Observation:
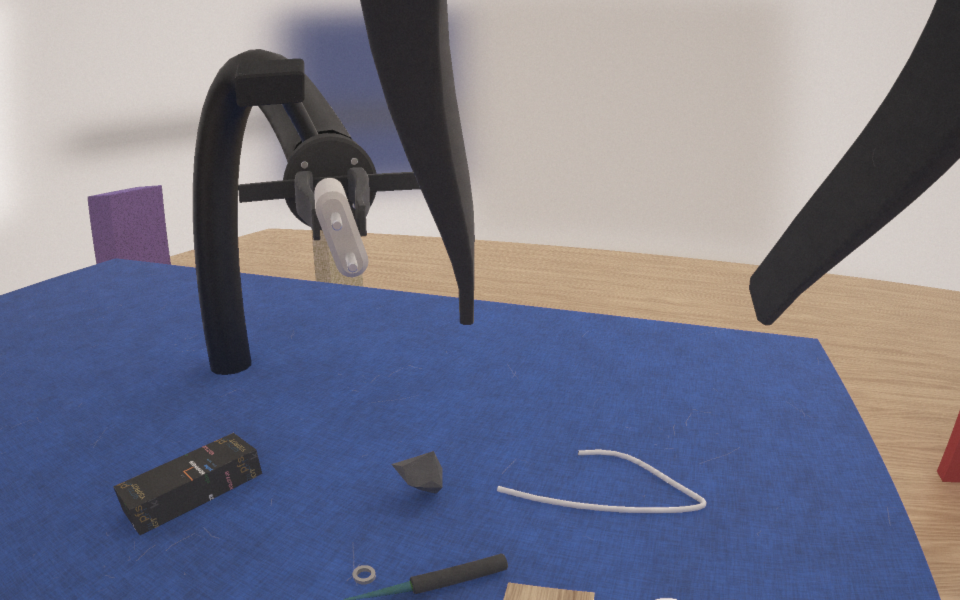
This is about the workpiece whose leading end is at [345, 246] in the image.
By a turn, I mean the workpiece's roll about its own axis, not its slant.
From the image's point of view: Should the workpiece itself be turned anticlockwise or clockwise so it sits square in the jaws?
Clockwise
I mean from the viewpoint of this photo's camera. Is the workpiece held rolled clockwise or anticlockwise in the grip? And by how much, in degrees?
Anticlockwise, 16 degrees
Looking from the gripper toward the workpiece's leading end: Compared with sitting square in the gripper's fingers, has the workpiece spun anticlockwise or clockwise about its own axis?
Clockwise
